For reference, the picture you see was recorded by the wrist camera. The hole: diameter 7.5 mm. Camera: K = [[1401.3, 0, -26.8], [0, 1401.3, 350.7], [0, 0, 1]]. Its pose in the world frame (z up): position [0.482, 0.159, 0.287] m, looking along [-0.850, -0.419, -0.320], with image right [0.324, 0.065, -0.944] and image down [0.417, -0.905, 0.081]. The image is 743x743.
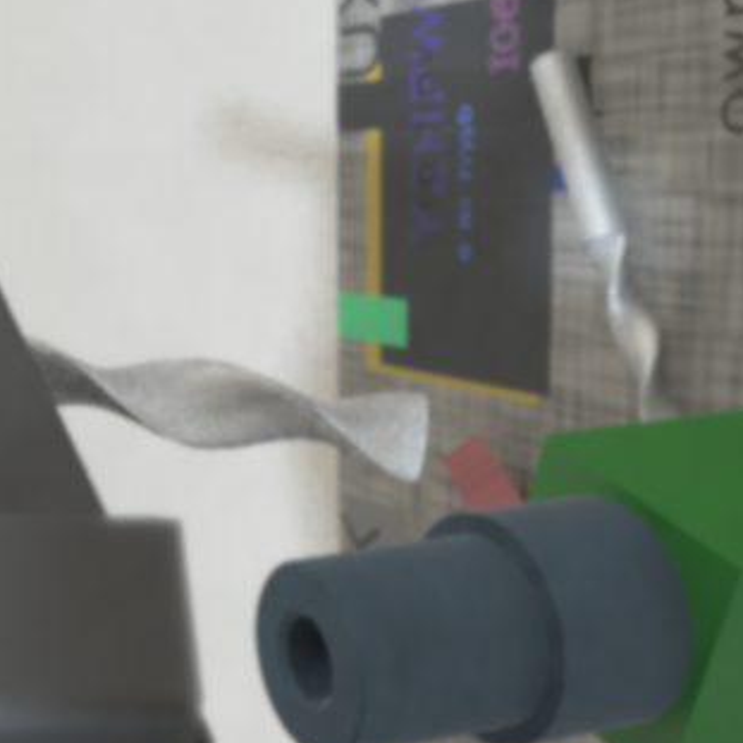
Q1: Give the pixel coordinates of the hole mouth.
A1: (303,660)

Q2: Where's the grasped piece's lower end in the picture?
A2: (418,437)

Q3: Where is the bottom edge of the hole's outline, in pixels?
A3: (311,704)

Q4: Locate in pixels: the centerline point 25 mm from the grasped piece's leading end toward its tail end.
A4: (80,384)

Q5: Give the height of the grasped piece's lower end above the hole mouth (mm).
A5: 1 mm

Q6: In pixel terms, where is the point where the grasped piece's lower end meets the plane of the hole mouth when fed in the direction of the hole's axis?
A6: (430,435)

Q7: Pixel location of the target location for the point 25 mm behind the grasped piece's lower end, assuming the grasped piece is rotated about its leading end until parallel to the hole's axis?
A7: (103,474)

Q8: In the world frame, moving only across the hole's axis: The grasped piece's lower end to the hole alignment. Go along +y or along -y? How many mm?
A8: -y, 27 mm

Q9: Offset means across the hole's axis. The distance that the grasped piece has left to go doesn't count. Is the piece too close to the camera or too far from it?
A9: Too close

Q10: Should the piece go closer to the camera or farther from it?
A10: Farther

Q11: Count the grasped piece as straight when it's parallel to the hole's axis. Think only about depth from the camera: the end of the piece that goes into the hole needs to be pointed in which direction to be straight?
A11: Away from the camera

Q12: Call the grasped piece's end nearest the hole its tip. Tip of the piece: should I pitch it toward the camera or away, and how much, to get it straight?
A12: Away, 12°

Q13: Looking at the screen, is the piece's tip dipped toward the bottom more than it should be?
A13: Yes

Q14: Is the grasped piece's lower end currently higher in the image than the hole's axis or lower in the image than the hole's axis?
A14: Higher

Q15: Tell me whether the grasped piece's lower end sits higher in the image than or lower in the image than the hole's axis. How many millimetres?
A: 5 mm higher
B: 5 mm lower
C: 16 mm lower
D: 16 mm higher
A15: D

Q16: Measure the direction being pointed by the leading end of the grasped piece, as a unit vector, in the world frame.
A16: [0.32, -0.11, -0.94]

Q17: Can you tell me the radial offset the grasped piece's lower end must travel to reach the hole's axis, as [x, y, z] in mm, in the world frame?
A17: [-9.2, -27.0, 0.0]

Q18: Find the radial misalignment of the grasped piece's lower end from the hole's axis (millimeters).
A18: 28 mm
